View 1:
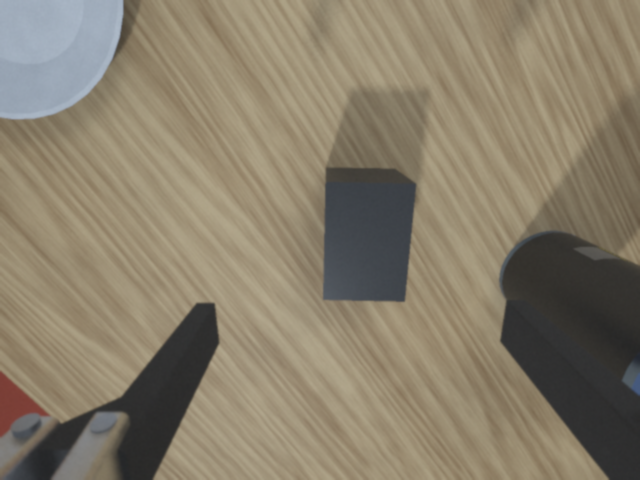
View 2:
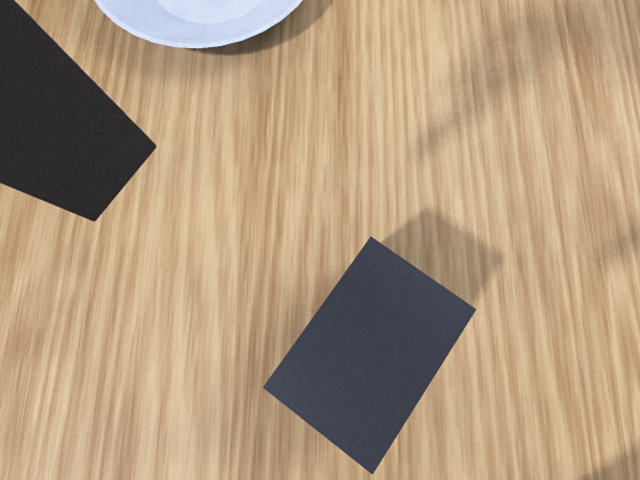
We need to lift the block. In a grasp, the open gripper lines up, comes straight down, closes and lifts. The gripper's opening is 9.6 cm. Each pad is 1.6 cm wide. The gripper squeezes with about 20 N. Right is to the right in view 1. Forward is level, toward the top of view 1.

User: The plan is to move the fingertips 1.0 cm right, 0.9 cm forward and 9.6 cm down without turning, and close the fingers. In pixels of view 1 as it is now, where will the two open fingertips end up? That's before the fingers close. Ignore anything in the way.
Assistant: (279, 224) and (446, 221)

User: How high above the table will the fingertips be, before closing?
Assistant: 4.5 cm

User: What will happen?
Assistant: It's held firmly, and lifts cleanly.

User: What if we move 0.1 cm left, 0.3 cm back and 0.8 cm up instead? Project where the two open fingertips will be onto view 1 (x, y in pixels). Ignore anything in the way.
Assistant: (209, 343) and (510, 342)

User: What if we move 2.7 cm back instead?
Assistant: (223, 388) and (490, 388)
